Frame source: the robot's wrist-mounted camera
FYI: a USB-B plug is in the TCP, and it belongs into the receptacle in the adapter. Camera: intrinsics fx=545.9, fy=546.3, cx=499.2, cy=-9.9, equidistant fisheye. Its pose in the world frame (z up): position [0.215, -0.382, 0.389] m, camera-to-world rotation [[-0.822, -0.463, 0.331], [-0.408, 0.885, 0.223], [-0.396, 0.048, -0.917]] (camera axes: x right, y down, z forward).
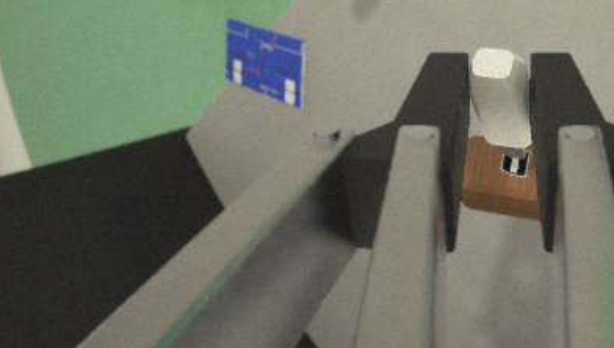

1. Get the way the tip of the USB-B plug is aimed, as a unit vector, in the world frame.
[-0.13, 0.67, -0.73]
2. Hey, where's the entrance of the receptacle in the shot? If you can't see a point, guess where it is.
(515, 162)
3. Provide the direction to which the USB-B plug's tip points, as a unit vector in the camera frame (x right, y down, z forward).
[0.12, 0.61, 0.78]
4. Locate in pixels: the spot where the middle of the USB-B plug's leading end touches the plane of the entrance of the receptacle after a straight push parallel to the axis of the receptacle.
(513, 171)
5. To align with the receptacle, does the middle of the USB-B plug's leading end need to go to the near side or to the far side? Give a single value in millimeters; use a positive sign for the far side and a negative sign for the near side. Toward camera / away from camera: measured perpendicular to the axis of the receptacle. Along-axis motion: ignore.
3.2
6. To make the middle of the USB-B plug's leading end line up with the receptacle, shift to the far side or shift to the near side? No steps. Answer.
far side
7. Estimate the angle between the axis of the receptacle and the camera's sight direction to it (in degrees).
19.0°
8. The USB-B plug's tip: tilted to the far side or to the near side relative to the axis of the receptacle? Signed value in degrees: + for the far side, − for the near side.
-0.8
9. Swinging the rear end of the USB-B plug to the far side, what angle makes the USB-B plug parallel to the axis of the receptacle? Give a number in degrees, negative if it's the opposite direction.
-0.8
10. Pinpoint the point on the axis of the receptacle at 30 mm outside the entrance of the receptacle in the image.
(517, 128)
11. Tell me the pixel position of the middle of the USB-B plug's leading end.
(514, 145)
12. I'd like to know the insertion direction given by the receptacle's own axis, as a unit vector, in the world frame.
[-0.01, 0.71, -0.70]
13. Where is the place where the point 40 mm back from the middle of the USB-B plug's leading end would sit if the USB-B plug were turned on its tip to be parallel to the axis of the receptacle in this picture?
(519, 83)
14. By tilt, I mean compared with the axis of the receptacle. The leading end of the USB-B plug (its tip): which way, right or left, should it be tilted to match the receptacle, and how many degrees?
Left, 7.2°
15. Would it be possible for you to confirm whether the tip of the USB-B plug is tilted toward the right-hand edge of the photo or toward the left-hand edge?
It is tilted toward the right-hand edge.
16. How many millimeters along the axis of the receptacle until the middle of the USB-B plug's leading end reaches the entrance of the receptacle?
24.9 mm
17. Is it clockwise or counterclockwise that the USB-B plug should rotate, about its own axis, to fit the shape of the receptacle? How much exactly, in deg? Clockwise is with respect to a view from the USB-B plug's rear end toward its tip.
counterclockwise, 0.4°
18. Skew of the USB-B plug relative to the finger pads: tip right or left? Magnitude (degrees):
right, 7.1°
